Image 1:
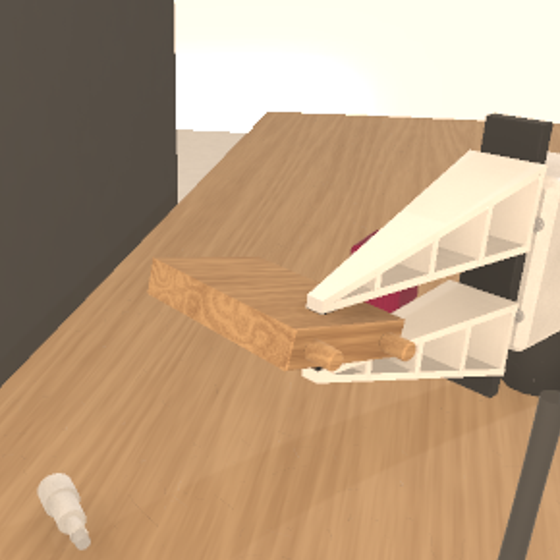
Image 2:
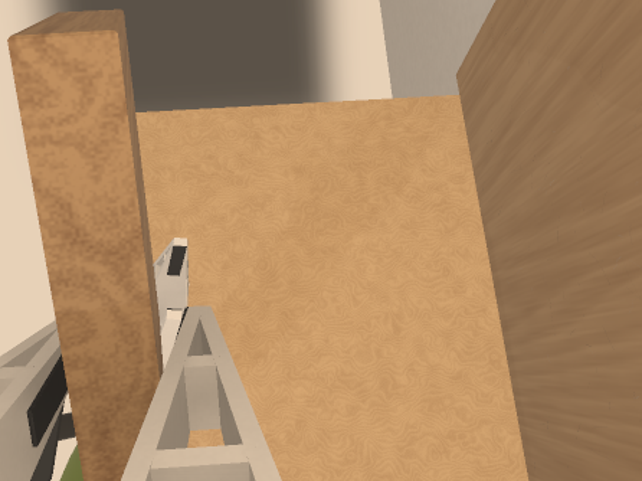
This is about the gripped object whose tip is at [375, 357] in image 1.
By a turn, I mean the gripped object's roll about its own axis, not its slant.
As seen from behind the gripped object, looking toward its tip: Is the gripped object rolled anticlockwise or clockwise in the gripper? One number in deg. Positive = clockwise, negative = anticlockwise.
-13.2

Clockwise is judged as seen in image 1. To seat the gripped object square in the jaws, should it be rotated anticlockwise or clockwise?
Anticlockwise
